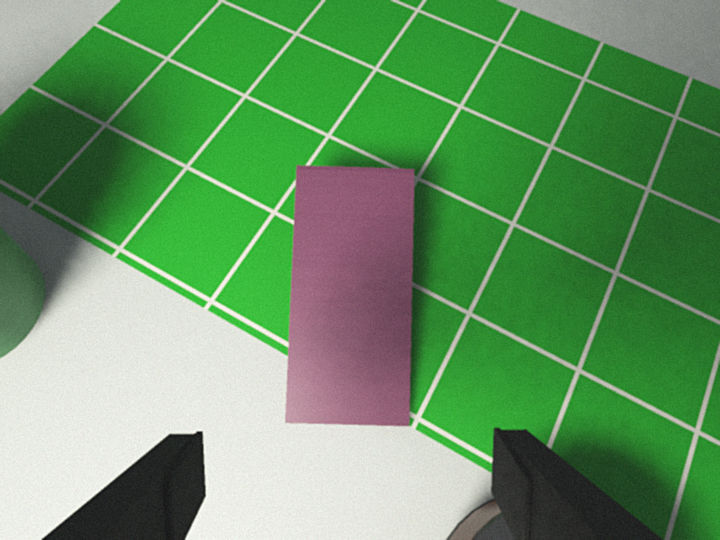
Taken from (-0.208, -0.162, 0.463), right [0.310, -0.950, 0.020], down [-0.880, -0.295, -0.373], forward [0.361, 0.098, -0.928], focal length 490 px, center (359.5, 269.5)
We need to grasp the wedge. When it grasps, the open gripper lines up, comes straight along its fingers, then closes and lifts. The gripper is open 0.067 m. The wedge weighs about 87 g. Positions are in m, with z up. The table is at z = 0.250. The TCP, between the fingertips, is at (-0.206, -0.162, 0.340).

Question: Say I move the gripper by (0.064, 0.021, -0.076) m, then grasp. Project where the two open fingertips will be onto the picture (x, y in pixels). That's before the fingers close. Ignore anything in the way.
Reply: (271, 295) and (427, 295)

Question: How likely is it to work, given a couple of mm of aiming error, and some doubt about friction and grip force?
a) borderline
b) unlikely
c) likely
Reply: c
